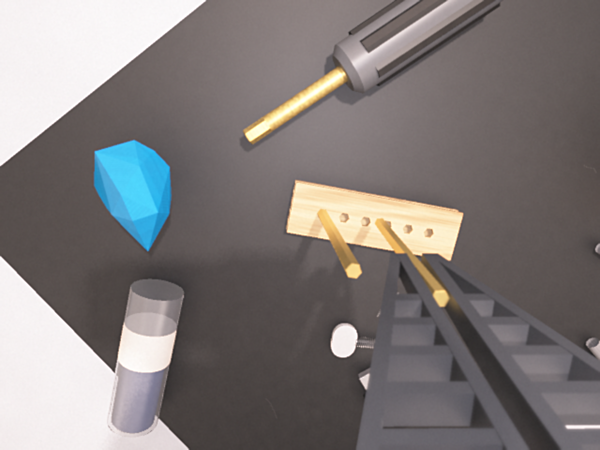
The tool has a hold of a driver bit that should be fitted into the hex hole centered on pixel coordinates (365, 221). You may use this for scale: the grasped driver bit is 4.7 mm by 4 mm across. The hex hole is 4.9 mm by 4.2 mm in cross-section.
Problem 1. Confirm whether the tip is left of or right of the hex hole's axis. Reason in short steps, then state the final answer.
Tip at [379, 222], hex hole at [365, 221]
Gap along the axis ≈ 15.9 mm
Pushed straight in, it lands at [371, 214]
Its miss has a component of 5.6 px right
Scale that way ≈ 2.23 px/mm
Offset = 5.6 / 2.23 = 2.5 mm
=> Right
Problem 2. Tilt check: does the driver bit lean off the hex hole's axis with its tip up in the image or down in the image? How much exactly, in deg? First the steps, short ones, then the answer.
Tip at [379, 222]
50 mm back along its center line: [408, 259]
If it were straight, that would be at [418, 260]
The difference has a component of 1.3 px up in the image
At about 3.14 px/mm, that's 1.3 / 3.14 = 0.4 mm
Its rear end leans asin(0.4 / 50) = 0° that way
=> 0°
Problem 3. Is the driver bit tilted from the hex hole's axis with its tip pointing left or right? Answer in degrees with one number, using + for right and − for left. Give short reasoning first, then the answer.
Tip at [379, 222]
50 mm back along its center line: [408, 259]
If it were straight, that would be at [418, 260]
The difference has a component of 9.6 px left
At about 3.22 px/mm, that's 9.6 / 3.22 = 3.0 mm
Its rear end leans asin(3.0 / 50) = 3° that way, so its tip points right
=> 3
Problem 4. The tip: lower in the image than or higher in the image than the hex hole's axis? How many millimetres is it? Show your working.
Tip at [379, 222], hex hole at [365, 221]
Gap along the axis ≈ 15.9 mm
Pushed straight in, it lands at [371, 214]
Its miss has a component of 6.9 px up in the image
Scale that way ≈ 2.21 px/mm
Offset = 6.9 / 2.21 = 3.1 mm
=> Higher, 3.1 mm
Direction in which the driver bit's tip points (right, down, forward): [-0.01, -0.22, 0.98]
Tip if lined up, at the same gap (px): [373, 230]
